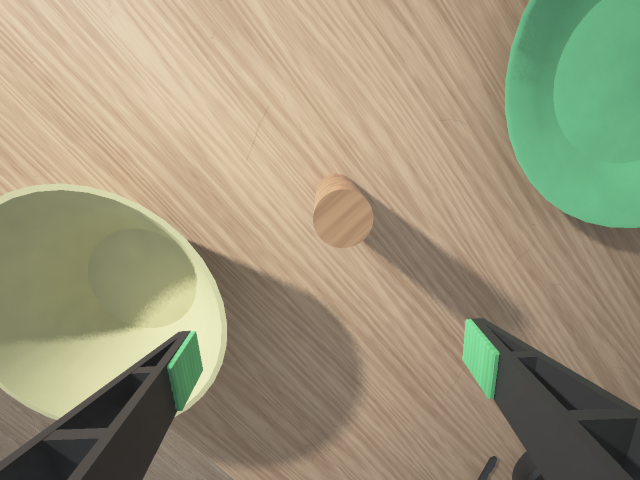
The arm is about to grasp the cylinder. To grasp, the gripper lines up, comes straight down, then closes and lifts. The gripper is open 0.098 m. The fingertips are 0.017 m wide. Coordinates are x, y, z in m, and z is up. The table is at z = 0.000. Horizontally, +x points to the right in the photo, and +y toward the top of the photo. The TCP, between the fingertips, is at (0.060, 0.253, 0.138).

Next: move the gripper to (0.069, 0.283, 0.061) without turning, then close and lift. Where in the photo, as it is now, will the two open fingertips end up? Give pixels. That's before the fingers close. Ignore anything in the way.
(257, 222) and (429, 214)

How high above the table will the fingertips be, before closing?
0.061 m

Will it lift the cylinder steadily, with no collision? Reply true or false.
true
